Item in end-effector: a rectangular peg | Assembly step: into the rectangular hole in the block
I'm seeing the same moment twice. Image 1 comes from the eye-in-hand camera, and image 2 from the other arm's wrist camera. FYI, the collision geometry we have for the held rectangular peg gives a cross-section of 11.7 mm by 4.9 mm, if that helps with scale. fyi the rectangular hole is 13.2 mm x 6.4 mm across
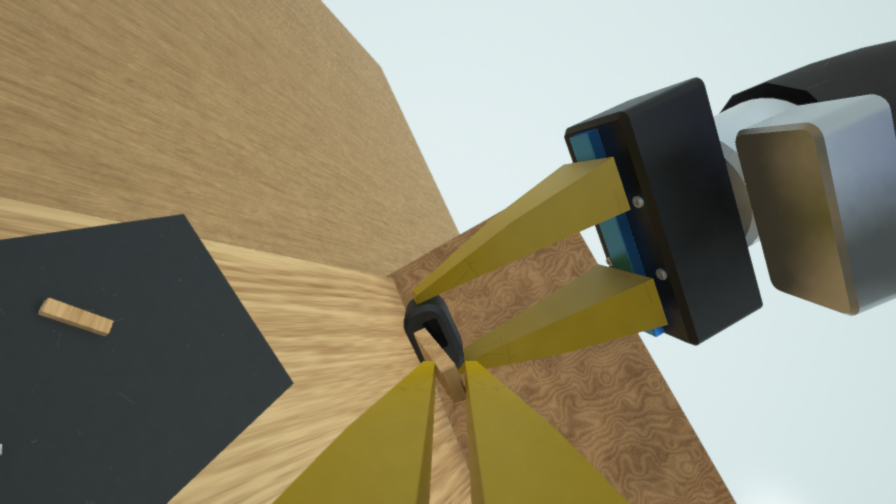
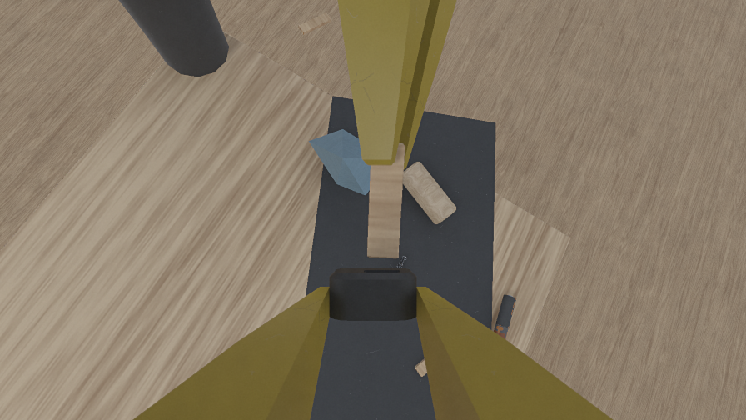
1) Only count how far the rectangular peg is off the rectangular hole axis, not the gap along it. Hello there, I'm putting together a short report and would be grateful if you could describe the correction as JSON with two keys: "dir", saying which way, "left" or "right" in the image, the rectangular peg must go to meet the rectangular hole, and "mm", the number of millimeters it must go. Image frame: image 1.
{"dir": "right", "mm": 4}
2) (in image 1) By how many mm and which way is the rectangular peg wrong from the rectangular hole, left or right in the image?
4 mm left
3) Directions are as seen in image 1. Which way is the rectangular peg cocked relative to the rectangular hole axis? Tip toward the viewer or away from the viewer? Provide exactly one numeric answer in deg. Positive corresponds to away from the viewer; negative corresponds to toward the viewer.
9
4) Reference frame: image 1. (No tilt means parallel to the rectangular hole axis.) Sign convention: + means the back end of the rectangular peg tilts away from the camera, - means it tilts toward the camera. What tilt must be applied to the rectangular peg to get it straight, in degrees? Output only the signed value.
+9
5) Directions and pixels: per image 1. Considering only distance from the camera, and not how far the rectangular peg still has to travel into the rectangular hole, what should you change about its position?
Move it closer to the camera
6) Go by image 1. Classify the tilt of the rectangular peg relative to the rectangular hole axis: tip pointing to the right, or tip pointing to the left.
left
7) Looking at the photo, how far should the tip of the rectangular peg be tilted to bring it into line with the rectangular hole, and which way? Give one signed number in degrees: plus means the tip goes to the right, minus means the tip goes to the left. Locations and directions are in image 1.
13°
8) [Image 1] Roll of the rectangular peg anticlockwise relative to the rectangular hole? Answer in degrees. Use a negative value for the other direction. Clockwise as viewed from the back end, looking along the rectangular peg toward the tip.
-2
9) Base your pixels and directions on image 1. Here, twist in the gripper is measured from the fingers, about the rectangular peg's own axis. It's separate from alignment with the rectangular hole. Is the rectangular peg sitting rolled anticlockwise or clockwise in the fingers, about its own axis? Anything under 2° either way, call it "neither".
anticlockwise
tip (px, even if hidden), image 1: (424, 343)
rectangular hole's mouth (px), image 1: (435, 334)
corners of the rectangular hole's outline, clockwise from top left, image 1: (421, 323), (436, 317), (449, 345), (434, 351)
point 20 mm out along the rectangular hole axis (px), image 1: (435, 358)
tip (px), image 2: (382, 256)
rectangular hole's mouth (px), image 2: (382, 271)
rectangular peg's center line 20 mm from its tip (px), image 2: (385, 204)
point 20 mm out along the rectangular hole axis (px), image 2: (381, 216)
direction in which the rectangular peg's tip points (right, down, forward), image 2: [-0.04, 0.97, 0.24]
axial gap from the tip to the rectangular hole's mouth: 5 mm
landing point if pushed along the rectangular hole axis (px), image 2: (382, 269)
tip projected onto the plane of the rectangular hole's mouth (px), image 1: (424, 337)
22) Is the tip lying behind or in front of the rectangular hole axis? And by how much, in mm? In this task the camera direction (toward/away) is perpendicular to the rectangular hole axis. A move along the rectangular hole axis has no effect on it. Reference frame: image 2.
4 mm behind
